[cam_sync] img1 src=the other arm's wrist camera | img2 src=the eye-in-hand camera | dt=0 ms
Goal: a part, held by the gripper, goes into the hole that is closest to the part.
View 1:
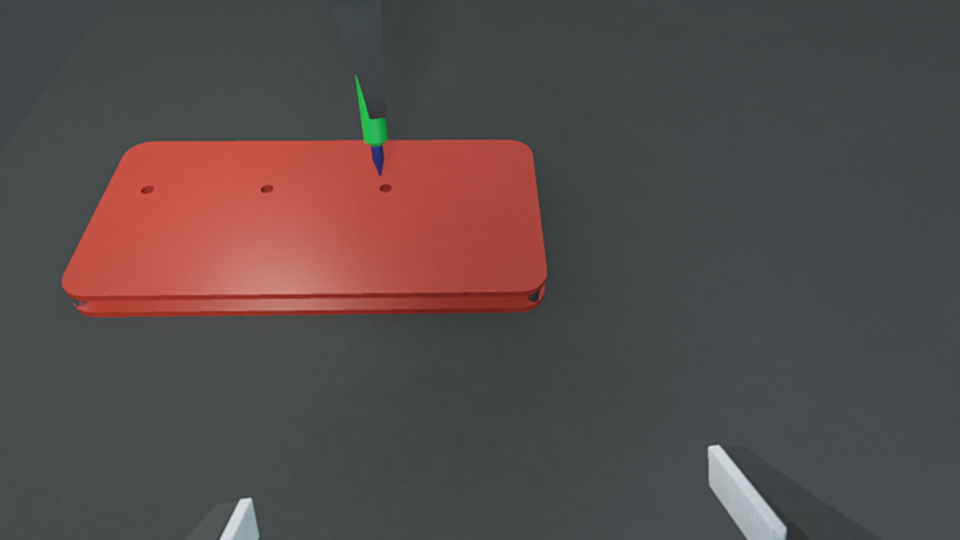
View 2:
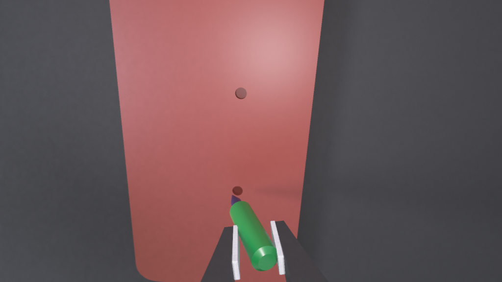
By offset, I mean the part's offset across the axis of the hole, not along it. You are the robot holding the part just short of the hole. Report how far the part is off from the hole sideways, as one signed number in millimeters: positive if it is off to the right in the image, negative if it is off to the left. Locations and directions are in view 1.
-1.9 mm
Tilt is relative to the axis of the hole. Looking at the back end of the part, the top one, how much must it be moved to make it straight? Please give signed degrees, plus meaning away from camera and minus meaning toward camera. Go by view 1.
-21°
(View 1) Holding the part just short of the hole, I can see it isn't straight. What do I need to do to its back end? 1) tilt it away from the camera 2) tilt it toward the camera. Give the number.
2
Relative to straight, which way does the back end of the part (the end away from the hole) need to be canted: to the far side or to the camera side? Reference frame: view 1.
Camera side
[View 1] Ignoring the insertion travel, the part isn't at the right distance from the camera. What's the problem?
It's too close to the camera.
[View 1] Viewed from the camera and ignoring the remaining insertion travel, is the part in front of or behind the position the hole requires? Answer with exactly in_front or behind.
in_front
